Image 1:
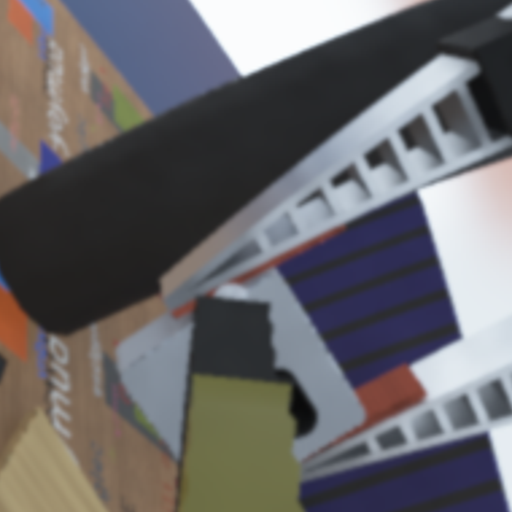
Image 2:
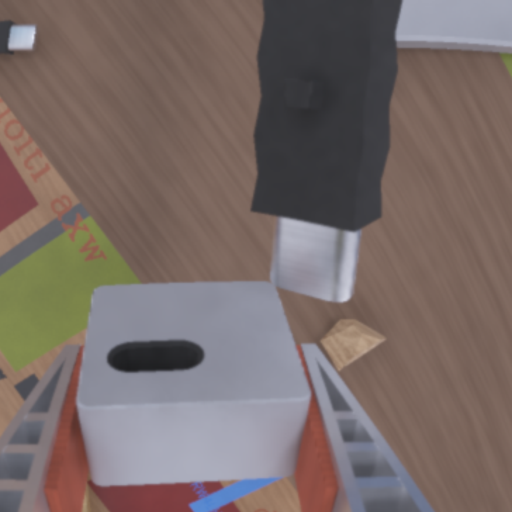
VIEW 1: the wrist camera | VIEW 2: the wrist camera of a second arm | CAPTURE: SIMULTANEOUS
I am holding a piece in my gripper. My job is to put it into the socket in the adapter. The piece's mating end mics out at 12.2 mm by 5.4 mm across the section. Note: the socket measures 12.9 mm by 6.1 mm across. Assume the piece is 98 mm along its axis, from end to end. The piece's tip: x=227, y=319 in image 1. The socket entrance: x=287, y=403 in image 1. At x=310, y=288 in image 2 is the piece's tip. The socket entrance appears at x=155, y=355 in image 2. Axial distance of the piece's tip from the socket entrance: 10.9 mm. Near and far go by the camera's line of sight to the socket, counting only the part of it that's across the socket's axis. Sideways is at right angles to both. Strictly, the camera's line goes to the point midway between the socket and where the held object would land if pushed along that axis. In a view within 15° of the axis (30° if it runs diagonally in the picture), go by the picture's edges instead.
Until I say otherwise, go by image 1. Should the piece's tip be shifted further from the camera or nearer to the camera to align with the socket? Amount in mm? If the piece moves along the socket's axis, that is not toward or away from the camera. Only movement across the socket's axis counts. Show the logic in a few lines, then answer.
Image 1: leading end at x=227, y=319, socket at x=287, y=403
Image 2: leading end at x=310, y=288, socket at x=155, y=355
Let g be the gap along the axis, d the offset away from image 1's camera, and s the offset to the right in image 1
s ≈ -2.2 mm
In image 1 it looks -15.9 mm out along the axis: 0.37 g + 0.93 d + 0.01 s = -15.9
In image 2 it looks 8.5 mm out along the axis: 0.8 g + 0.07 d - 0.6 s = 8.5
Solving: g = 10.8 mm, d = -21.4 mm
Final answer: 21.4 mm further
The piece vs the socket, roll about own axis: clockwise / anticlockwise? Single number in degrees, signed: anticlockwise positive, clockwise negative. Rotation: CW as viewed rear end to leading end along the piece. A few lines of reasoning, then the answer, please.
Across its leading end, its midline runs from x=211, y=317 to x=244, y=321
Matched to the socket, that would run from x=213, y=327 to x=242, y=311
So it's rolled about 39° clockwise
Final answer: -39
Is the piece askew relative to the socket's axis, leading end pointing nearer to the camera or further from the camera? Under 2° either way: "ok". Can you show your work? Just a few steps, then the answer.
Leading end at x=227, y=319
50 mm back along its center line: x=227, y=465
If it were straight, that would be at x=283, y=431
The difference has a component of 6.3 px further from the camera
At about 8.09 px/mm, that's 6.3 / 8.09 = 0.8 mm
Its rear end leans asin(0.8 / 50) = 1° that way, so its leading end points nearer to the camera
Final answer: ok
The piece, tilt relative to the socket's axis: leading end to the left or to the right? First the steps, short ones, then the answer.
Leading end at x=227, y=319
50 mm back along its center line: x=227, y=465
If it were straight, that would be at x=283, y=431
The difference has a component of 65.7 px to the left
At about 8.87 px/mm, that's 65.7 / 8.87 = 7.4 mm
Its rear end leans asin(7.4 / 50) = 9° that way, so its leading end points to the right
Final answer: right
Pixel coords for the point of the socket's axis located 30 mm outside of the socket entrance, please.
x=322, y=470
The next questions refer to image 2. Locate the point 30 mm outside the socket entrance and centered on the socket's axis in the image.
x=149, y=153
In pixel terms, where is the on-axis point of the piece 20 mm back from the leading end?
x=323, y=145
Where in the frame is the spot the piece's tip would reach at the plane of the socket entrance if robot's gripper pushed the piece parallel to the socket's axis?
x=301, y=350
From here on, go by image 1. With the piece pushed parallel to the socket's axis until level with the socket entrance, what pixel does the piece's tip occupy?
x=219, y=303
